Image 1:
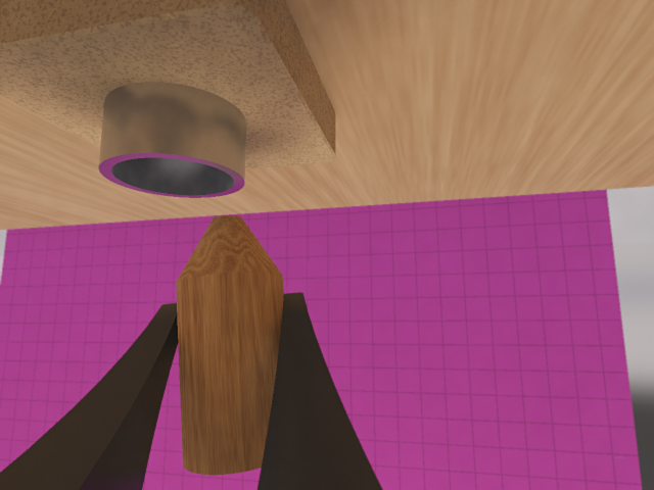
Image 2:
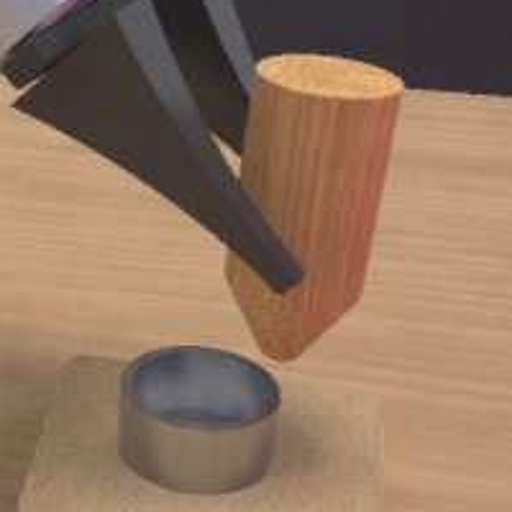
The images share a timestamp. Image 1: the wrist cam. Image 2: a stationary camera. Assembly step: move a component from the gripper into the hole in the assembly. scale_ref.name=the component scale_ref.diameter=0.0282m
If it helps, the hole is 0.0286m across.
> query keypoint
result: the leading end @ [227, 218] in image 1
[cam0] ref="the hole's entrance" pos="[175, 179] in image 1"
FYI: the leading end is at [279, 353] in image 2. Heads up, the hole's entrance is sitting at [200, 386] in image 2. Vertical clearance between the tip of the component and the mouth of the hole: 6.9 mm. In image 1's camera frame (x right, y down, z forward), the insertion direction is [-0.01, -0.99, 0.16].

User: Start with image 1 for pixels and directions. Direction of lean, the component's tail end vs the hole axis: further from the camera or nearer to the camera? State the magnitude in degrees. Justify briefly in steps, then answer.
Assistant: Leading end at [227, 218]
50 mm back along its center line: [237, 404]
If it were straight, that would be at [221, 406]
The difference has a component of 0.1 px further from the camera
At about 0.8 px/mm, that's 0.1 / 0.8 = 0.1 mm
Its tail end leans asin(0.1 / 50) = 0° that way
Answer: 0°

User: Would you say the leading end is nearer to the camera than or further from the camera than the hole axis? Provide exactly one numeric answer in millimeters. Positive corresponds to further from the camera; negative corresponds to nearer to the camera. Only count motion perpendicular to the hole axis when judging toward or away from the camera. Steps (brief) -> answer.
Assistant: Image 1: leading end at [227, 218], hole at [175, 179]
Image 2: leading end at [279, 353], hole at [200, 386]
Let g be the gap along the axis, d the offset away from image 1's camera, and s the offset to the right in image 1
s ≈ 13.4 mm
In image 1 it looks 9.4 mm out along the axis: 0.95 g + 0.3 d - 0.02 s = 9.4
In image 2 it looks 15.7 mm across the axis (right is positive): 0.85 d + 0.53 s = 15.7
Solving: g = 7.0 mm, d = 10.1 mm
Answer: 10.1

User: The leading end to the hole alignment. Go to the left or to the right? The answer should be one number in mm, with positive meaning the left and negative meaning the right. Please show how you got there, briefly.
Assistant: Leading end at [227, 218], hole at [175, 179]
Gap along the axis ≈ 6.9 mm
Pushed straight in, it lands at [228, 194]
Its miss has a component of 52.9 px to the right
Scale that way ≈ 3.95 px/mm
Offset = 52.9 / 3.95 = 13.4 mm
Answer: 13.4

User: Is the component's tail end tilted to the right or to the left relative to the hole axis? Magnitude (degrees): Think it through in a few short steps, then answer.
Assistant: Leading end at [227, 218]
50 mm back along its center line: [237, 404]
If it were straight, that would be at [221, 406]
The difference has a component of 16.4 px to the right
At about 3.94 px/mm, that's 16.4 / 3.94 = 4.2 mm
Its tail end leans asin(4.2 / 50) = 5° that way, so its leading end points to the left
Answer: 5° right
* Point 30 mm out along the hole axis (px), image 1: [169, 300]
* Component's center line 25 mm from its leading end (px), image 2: [298, 246]
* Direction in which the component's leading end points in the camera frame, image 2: [-0.05, 0.92, 0.40]
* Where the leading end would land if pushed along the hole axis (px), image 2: [275, 380]

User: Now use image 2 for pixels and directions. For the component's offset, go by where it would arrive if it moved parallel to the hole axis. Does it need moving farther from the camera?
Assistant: No.

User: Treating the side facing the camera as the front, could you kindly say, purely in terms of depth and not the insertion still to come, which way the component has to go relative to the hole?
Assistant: Toward the front
